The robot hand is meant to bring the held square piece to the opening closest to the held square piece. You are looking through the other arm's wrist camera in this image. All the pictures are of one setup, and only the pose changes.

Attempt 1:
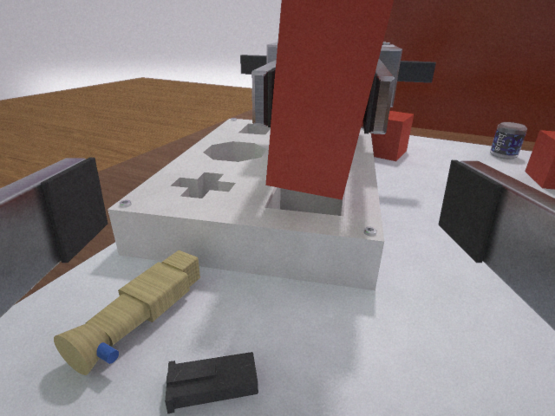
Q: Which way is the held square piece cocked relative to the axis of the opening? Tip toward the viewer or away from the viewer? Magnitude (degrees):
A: 10 deg away
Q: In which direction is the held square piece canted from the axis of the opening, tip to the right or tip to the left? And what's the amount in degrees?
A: 5 deg left

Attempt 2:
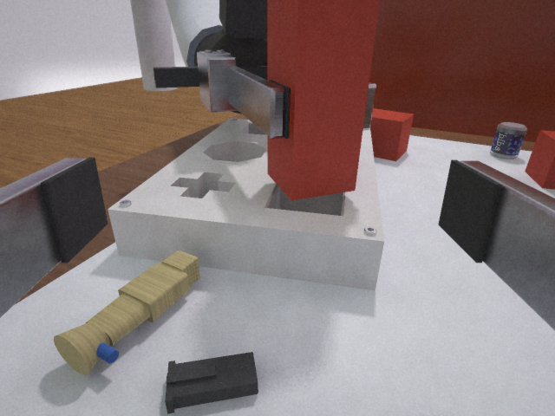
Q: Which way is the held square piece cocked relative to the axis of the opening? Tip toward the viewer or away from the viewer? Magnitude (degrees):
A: 0 deg
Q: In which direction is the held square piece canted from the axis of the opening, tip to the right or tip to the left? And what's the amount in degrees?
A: 0 deg

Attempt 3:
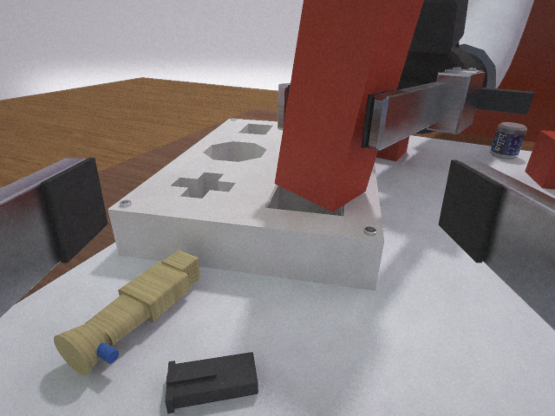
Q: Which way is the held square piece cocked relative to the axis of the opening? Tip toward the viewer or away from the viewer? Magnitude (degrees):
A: 1 deg away
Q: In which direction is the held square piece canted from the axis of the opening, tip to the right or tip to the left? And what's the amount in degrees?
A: 8 deg left

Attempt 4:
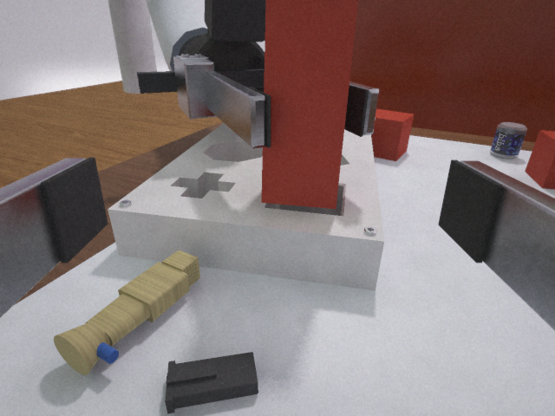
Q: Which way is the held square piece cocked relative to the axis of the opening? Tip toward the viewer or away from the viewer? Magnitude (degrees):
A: 6 deg toward
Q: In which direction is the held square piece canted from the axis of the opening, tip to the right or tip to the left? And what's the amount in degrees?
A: 1 deg left

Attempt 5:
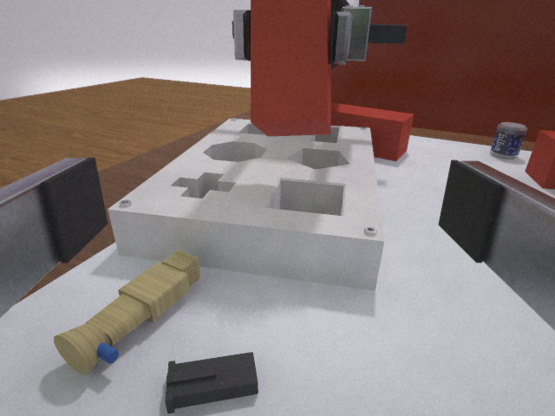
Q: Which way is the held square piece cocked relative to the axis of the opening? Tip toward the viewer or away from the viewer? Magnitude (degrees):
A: 27 deg toward
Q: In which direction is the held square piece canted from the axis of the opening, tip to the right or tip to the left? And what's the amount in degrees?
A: 3 deg right

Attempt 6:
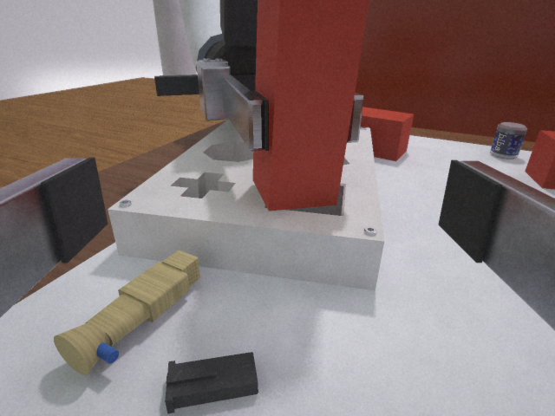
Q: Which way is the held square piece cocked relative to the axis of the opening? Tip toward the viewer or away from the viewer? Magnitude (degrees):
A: 1 deg away
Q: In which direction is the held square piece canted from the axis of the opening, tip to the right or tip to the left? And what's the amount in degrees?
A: 3 deg left

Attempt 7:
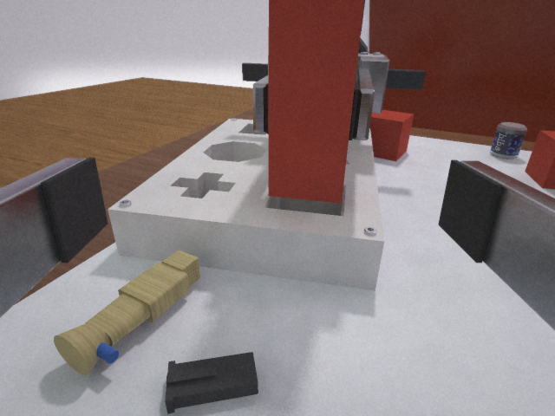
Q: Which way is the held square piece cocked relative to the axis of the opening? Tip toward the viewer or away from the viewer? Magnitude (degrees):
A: 0 deg
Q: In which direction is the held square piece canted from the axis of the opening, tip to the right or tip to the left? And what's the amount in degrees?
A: 0 deg

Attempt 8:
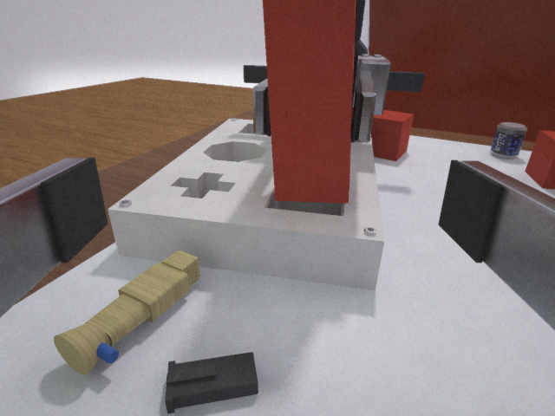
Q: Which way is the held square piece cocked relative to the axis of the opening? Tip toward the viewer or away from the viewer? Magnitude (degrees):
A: 2 deg toward
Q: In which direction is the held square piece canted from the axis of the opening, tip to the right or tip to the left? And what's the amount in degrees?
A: 4 deg right
